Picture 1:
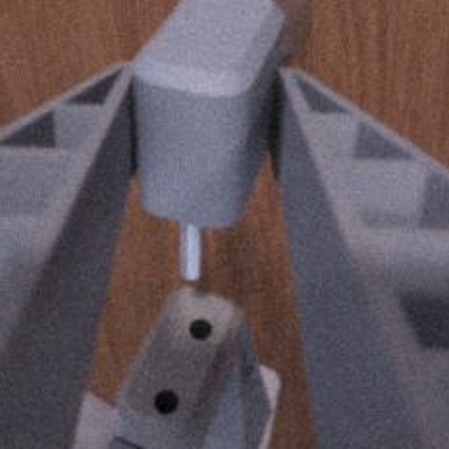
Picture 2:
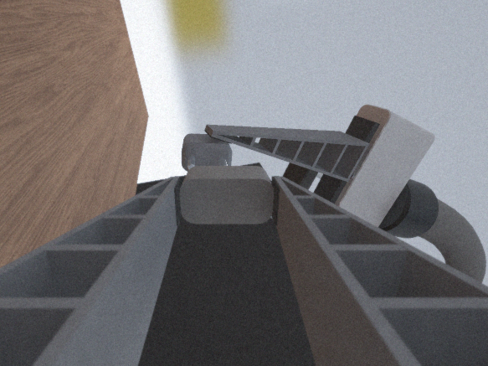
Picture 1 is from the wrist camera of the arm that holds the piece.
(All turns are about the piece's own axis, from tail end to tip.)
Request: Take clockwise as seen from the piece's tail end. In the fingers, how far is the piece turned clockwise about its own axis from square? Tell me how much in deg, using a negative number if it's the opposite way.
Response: 17
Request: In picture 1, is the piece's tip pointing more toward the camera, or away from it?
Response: away
